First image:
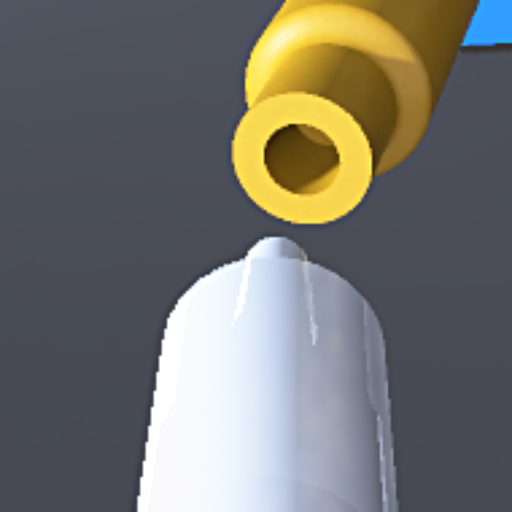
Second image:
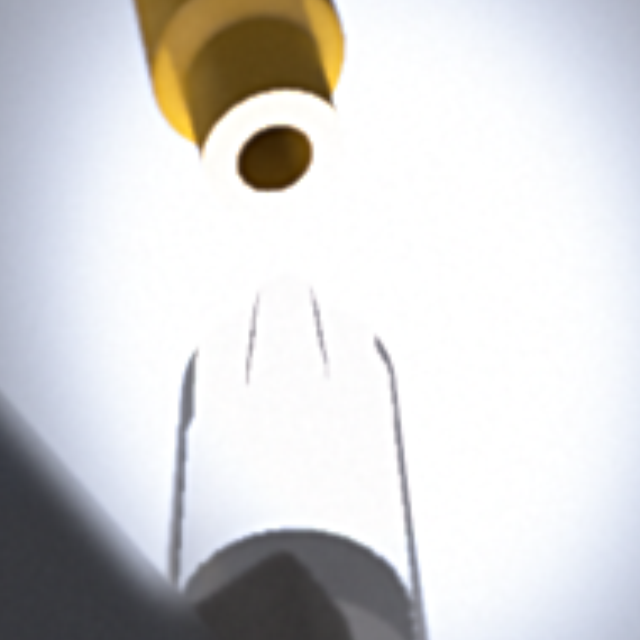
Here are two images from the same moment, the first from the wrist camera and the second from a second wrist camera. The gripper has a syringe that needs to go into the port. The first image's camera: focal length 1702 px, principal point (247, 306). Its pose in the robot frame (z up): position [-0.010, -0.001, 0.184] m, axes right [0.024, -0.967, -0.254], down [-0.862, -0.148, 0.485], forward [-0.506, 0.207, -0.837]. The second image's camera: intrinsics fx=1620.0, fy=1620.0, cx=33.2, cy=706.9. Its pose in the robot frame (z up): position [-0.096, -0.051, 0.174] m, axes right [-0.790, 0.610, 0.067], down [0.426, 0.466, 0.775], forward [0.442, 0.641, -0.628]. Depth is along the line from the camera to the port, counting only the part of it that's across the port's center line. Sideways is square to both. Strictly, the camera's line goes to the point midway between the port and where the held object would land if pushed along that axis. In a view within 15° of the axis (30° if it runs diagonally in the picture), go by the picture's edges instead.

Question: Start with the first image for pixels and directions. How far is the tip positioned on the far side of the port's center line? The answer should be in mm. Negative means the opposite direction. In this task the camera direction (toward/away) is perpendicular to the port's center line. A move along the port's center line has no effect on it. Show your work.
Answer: The first image: tip at (276, 265), port at (301, 159)
The second image: tip at (285, 299), port at (274, 159)
Let g be the gap along the axis, d the offset away from the first image's camera, and s the offset to the right in the first image
s ≈ 2.2 mm
In the first image it looks 7.6 mm out along the axis: 0.47 g + 0.88 d - 0.01 s = 7.6
In the second image it looks -2.0 mm across the axis (right is positive): 1.0 d + 0.09 s = -2.0
Solving: g = 20.3 mm, d = -2.2 mm
Answer: -2.2
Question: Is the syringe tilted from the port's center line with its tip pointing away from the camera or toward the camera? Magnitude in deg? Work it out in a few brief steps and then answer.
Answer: Tip at (276, 265)
20 mm back along its center line: (271, 407)
If it were straight, that would be at (201, 411)
The difference has a component of 31.5 px toward the camera
At about 12.75 px/mm, that's 31.5 / 12.75 = 2.5 mm
Its tail end leans asin(2.5 / 20) = 7° that way, so its tip points away from the camera
Answer: away, 7°
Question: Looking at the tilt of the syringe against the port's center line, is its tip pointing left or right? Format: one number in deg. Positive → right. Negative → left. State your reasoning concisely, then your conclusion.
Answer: Tip at (276, 265)
20 mm back along its center line: (271, 407)
If it were straight, that would be at (201, 411)
The difference has a component of 59.5 px right
At about 15.81 px/mm, that's 59.5 / 15.81 = 3.8 mm
Its tail end leans asin(3.8 / 20) = 11° that way, so its tip points left
Answer: -11
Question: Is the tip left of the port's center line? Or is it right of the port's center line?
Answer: right
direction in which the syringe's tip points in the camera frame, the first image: [0.03, -0.47, 0.88]
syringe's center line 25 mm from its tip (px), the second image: (289, 493)
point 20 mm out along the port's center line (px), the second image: (317, 309)
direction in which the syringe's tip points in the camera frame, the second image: [0.10, -0.67, 0.74]
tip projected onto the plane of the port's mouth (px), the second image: (243, 144)
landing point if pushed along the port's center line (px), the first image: (335, 150)
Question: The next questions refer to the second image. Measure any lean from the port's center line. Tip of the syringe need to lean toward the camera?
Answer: Yes
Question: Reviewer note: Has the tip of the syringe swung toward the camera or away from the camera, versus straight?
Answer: The tip has swung 11° away from the camera.
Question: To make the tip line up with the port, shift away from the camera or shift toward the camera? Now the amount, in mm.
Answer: away, 2.3 mm
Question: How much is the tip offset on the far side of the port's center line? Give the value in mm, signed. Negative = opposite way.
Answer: -2.3
